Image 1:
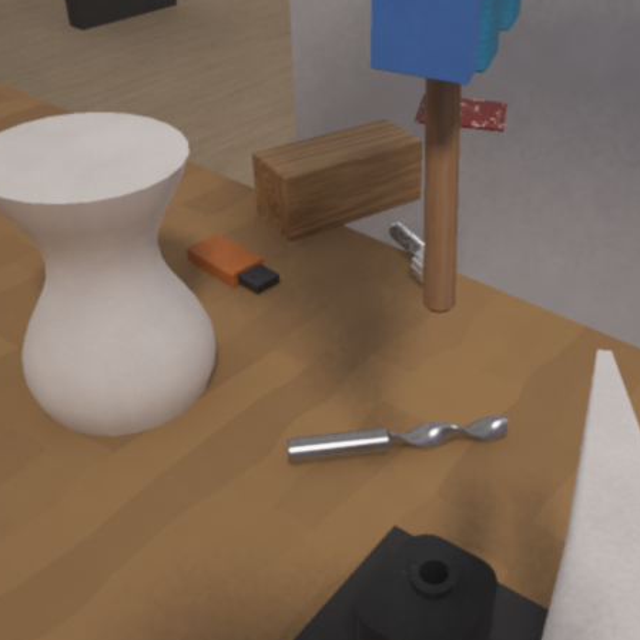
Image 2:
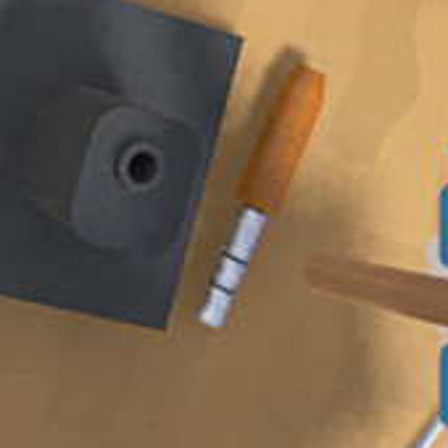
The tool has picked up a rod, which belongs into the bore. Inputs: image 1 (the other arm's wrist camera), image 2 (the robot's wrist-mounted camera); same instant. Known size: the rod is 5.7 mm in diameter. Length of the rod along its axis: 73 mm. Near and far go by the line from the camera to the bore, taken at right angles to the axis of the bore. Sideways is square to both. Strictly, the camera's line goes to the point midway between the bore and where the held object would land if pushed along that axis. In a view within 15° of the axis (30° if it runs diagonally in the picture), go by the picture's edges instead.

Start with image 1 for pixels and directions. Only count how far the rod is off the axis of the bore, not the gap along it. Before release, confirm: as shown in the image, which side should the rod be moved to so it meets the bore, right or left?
Right
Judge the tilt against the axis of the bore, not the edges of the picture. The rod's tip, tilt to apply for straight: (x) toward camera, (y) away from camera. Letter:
y
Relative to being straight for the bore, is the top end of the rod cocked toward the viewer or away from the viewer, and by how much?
Away from the viewer, 11°
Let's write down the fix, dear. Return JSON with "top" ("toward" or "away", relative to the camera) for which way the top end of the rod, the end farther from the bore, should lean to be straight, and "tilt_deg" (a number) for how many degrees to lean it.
{"top": "toward", "tilt_deg": 11}
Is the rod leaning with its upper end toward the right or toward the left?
Its upper end is leaning toward the left.
